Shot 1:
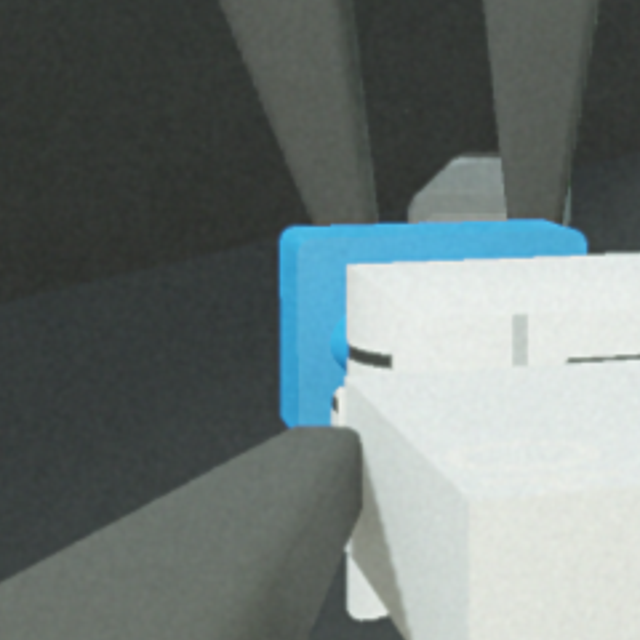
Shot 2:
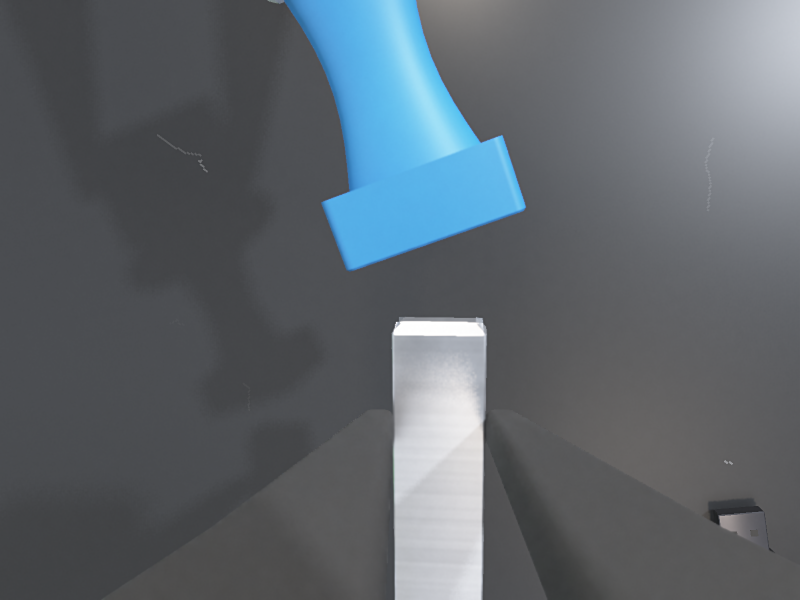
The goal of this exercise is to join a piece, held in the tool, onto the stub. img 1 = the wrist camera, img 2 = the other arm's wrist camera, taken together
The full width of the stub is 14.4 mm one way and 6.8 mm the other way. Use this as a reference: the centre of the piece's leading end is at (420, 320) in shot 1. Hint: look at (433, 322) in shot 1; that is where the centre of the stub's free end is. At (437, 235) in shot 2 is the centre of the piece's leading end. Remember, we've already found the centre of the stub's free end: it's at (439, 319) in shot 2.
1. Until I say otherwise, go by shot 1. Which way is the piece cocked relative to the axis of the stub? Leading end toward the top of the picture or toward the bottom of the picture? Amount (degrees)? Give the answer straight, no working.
1 degree down
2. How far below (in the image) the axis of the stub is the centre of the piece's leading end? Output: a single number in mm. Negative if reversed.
-2.7
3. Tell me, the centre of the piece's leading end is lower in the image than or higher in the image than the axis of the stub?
Higher
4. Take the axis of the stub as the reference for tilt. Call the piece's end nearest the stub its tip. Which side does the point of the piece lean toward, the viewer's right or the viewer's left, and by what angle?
The viewer's left, 19°
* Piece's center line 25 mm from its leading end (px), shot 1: (490, 367)
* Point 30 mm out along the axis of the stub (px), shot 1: (394, 388)
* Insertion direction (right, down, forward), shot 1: [0.00, -0.08, 1.00]
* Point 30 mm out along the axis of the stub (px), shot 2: (440, 119)
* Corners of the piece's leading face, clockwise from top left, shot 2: (345, 273), (366, 255), (517, 202), (527, 209)
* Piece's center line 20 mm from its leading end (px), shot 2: (391, 103)
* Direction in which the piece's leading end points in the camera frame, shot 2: [0.34, 0.93, 0.16]
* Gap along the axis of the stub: 13.3 mm
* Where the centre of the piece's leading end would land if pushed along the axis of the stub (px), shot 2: (437, 323)
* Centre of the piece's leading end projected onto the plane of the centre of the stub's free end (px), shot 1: (435, 296)
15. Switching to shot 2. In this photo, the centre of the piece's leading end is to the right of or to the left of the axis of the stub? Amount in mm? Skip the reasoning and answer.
0.3 mm left
